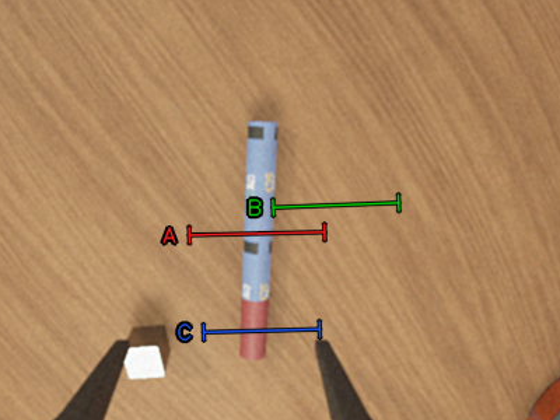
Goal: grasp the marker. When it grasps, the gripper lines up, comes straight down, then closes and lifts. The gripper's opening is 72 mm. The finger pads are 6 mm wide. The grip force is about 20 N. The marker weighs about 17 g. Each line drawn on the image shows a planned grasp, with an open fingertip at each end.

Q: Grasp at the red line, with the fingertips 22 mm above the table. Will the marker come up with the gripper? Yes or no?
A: No
